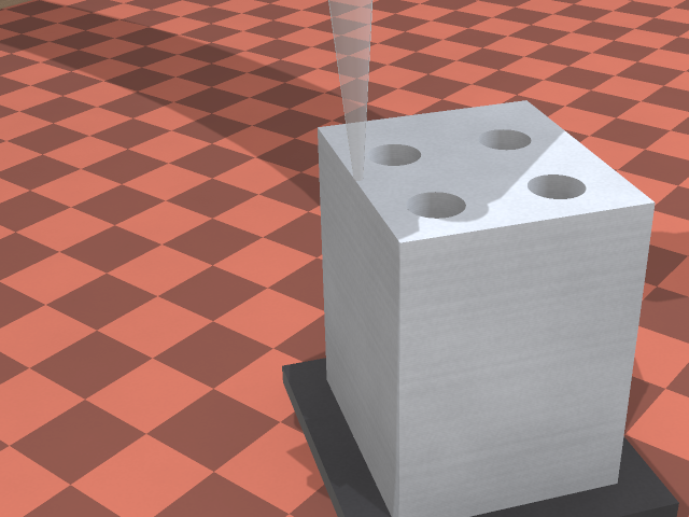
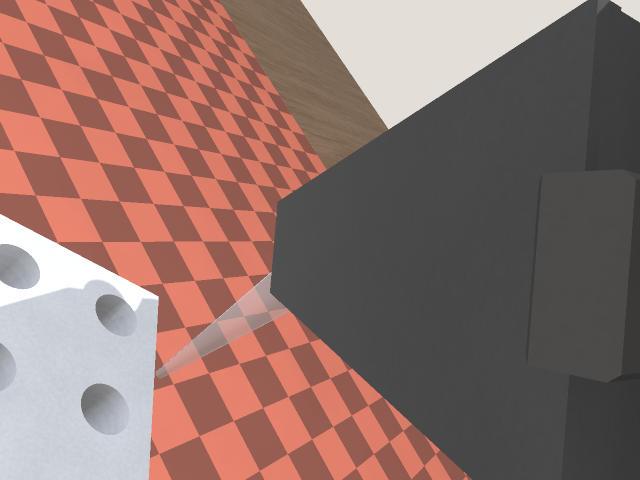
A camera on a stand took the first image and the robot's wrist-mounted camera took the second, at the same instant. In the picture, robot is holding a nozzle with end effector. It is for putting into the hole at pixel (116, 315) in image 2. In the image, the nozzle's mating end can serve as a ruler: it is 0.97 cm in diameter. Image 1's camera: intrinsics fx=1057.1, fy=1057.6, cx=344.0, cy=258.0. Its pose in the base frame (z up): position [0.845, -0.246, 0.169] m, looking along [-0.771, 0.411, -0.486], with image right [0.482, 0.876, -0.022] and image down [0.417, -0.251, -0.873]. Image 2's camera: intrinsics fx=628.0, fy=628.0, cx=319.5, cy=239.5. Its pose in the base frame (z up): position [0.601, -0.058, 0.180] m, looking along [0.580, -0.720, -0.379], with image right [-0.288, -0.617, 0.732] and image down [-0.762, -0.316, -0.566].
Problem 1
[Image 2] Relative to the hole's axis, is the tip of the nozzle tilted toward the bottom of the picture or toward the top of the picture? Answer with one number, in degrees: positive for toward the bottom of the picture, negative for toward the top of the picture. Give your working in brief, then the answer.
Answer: Tip at (159, 374)
30 mm back along its center line: (247, 314)
If it were straight, that would be at (246, 307)
The difference has a component of 5.5 px toward the bottom of the picture
At about 4.61 px/mm, that's 5.5 / 4.61 = 1.2 mm
Its tail end leans asin(1.2 / 30) = 2° that way, so its tip points toward the top of the picture
Answer: -2

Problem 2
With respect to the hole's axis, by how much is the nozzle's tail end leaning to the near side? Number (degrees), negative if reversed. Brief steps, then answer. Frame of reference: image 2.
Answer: If it were straight, the nozzle would be seen about 49° from end-on
It's seen about 47° from end-on
Its tail end leans 49 - 47 = 2° to the near side, so its tip points to the far side
Answer: +2
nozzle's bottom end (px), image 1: (358, 179)
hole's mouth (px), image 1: (435, 204)
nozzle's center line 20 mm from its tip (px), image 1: (354, 84)
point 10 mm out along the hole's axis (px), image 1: (437, 158)
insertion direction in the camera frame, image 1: [0.02, 0.87, 0.49]
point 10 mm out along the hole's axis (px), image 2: (142, 292)
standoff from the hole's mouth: 1.6 mm
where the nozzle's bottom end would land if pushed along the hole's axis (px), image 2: (154, 377)
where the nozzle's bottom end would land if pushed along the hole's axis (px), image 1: (358, 186)
